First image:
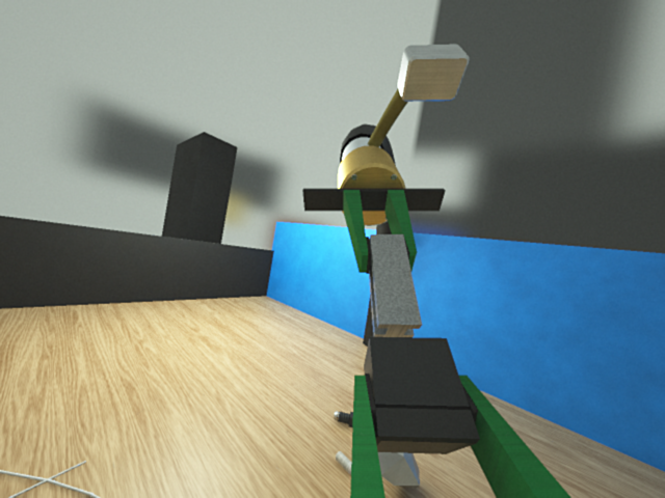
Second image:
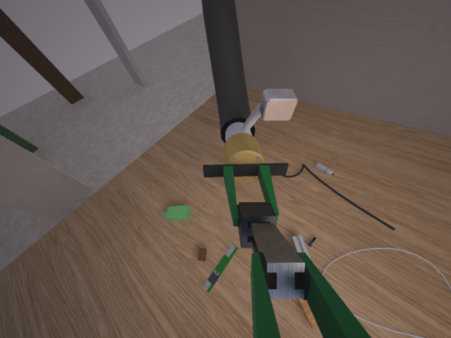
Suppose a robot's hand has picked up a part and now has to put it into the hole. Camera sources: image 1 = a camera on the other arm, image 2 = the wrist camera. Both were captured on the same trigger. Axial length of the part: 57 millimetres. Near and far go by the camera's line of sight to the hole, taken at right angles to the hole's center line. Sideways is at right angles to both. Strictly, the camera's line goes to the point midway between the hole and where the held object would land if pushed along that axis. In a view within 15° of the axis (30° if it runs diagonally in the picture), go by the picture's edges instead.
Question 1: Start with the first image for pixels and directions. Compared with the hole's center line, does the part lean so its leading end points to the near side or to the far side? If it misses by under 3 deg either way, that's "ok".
Far side
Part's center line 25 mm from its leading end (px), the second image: [269, 249]
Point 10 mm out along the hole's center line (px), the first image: [397, 333]
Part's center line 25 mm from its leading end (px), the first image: [390, 288]
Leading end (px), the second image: [262, 234]
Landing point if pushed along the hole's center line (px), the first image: [399, 349]
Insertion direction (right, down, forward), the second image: [0.00, -0.18, 0.98]
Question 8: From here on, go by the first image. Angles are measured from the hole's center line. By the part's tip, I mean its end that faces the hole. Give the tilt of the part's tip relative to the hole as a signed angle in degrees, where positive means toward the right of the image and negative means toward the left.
-2°
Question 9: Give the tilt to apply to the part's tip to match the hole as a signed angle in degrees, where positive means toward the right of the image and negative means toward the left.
+2°
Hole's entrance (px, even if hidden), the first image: [400, 352]
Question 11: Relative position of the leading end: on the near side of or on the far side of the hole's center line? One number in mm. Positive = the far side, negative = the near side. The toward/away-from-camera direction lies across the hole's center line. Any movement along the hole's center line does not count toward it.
-3.9
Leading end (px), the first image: [396, 331]
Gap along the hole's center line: 9.0 mm
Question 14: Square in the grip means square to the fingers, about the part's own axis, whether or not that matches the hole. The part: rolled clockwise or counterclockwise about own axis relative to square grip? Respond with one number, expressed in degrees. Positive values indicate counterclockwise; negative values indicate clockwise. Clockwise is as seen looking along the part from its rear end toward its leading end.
0
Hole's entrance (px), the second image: [258, 232]
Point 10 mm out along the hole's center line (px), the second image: [261, 238]
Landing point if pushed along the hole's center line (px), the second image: [260, 229]
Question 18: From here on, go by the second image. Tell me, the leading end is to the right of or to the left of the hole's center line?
Right
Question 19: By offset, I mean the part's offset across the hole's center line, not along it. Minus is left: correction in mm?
-2.5 mm
